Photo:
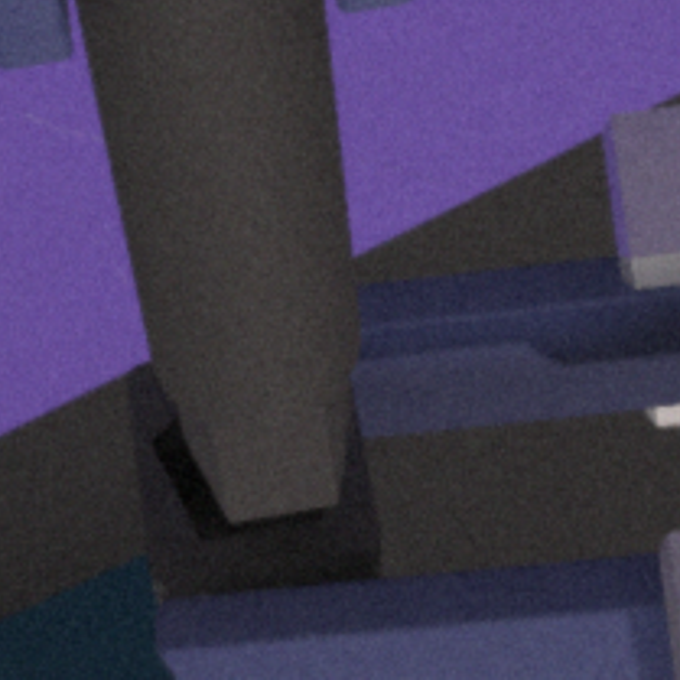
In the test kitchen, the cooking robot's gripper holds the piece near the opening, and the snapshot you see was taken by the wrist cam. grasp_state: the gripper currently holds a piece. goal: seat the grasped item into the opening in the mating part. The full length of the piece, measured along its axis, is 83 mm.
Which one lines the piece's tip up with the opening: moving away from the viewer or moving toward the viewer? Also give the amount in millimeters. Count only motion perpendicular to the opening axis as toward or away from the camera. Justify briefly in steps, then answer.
Leading end at (273, 452), opening at (249, 452)
Gap along the axis ≈ 7.2 mm
Pushed straight in, it lands at (280, 490)
Its miss has a component of 42.3 px toward the viewer
Scale that way ≈ 10.84 px/mm
Offset = 42.3 / 10.84 = 3.9 mm
Answer: away, 3.9 mm

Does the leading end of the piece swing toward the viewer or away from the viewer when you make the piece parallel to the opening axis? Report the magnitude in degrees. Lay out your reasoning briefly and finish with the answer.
Leading end at (273, 452)
50 mm back along its center line: (207, 39)
If it were straight, that would be at (219, 114)
The difference has a component of 79.7 px away from the viewer
At about 12.02 px/mm, that's 79.7 / 12.02 = 6.6 mm
Its rear end leans asin(6.6 / 50) = 8° that way, so its leading end points toward the viewer
Answer: away, 8 degrees

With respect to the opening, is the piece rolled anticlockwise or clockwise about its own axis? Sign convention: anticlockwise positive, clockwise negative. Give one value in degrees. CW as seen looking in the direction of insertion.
0
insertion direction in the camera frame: [0.08, 0.67, 0.74]
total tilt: 8 degrees
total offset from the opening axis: 4.4 mm
